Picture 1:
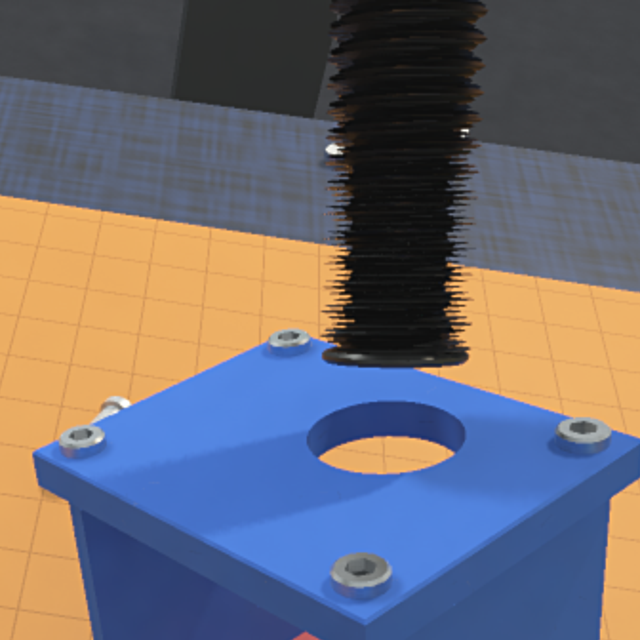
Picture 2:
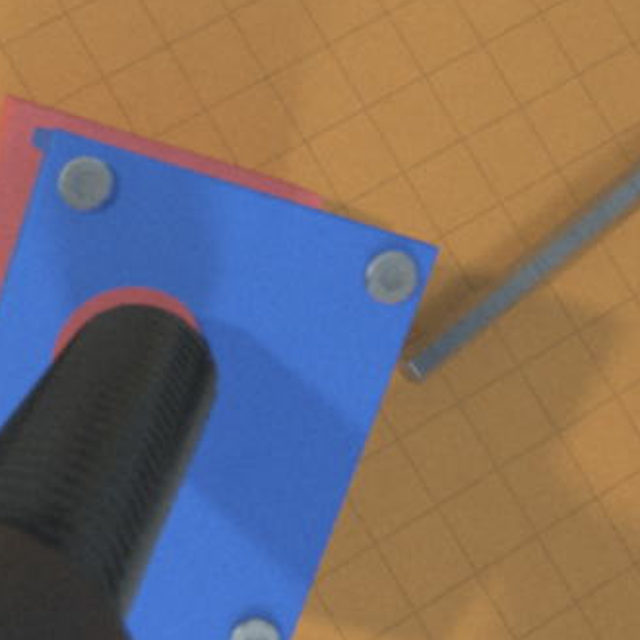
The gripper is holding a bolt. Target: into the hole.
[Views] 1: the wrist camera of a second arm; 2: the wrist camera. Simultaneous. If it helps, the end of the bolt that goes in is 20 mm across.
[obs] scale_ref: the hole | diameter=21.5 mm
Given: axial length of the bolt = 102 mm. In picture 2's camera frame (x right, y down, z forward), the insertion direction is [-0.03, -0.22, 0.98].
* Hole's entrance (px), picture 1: [385, 435]
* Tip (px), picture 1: [394, 361]
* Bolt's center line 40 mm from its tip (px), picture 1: [405, 44]
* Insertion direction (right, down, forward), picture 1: [0.14, 0.85, 0.50]
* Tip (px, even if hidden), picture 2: [139, 376]
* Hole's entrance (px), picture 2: [131, 366]
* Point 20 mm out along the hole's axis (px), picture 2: [157, 403]
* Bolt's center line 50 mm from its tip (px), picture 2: [47, 532]
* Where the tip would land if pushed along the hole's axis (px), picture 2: [126, 357]
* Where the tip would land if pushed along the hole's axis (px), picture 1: [395, 434]
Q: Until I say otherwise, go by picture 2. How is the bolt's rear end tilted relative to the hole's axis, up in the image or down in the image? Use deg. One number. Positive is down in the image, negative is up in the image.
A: 5
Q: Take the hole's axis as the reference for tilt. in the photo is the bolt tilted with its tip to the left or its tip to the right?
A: right
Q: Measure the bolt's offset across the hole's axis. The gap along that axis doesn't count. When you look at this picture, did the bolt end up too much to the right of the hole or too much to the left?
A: left
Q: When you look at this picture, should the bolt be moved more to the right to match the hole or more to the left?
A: right
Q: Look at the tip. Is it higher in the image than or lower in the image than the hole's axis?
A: Higher
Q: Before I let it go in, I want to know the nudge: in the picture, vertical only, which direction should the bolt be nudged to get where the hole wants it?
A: Down
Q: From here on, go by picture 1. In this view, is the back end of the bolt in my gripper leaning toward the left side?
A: No
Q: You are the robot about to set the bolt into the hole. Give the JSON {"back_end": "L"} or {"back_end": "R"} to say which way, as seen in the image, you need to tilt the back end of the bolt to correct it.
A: {"back_end": "L"}
